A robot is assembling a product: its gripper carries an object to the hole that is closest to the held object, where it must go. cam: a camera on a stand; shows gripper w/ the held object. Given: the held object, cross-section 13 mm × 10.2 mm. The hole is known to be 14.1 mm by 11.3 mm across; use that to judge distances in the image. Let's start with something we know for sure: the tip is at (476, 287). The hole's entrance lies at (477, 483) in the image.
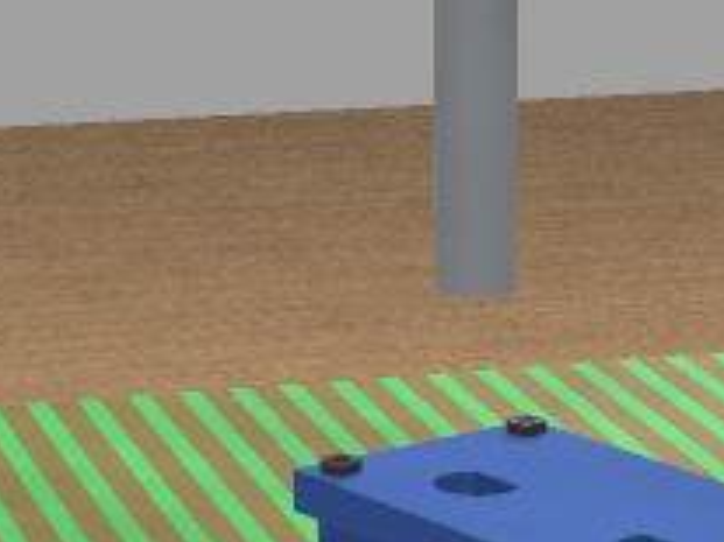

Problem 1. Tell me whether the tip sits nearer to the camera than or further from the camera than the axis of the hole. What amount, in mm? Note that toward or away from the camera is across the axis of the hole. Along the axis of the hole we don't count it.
0.0 mm
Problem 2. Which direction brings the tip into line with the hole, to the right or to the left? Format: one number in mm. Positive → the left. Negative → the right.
-0.1
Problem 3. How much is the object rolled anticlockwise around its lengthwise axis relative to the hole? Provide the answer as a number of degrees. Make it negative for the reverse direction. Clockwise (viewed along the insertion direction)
0
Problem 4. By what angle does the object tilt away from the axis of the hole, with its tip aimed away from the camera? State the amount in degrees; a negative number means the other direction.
0
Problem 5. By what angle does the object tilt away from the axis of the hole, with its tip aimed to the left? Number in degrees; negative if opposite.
0
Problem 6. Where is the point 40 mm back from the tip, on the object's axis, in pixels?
(476, 29)
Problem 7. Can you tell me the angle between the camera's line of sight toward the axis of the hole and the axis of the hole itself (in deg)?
74 deg
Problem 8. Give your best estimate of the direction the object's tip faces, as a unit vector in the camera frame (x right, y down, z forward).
[0.00, 0.93, 0.36]
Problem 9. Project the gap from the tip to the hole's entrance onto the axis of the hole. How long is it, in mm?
31.8 mm
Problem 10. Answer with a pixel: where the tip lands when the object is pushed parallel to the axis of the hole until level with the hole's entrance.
(476, 483)
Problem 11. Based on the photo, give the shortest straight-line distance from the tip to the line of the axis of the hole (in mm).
0.2 mm
